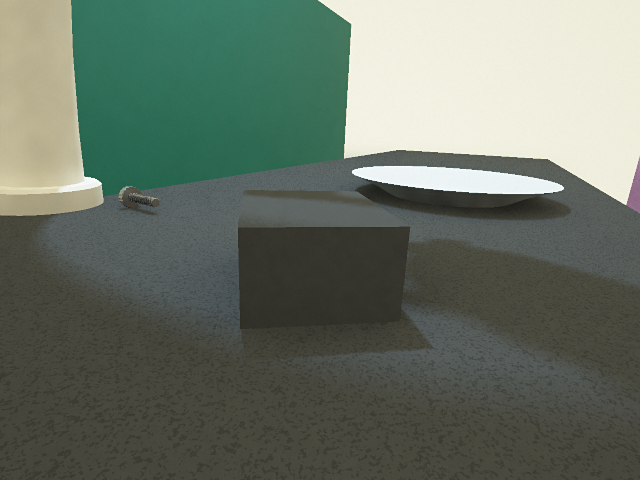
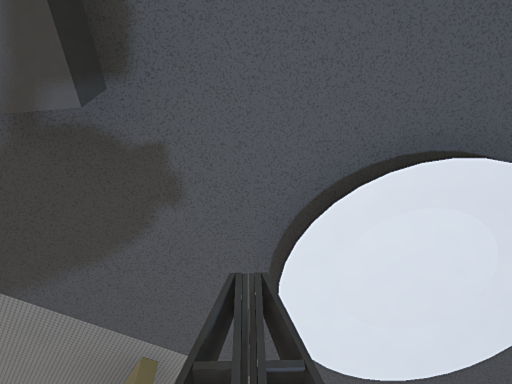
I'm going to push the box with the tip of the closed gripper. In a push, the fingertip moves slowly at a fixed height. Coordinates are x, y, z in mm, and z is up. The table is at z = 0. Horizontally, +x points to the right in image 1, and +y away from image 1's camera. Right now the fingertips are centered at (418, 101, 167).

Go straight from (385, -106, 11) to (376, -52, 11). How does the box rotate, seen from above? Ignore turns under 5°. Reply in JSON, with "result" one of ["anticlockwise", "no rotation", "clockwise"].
{"result": "clockwise"}
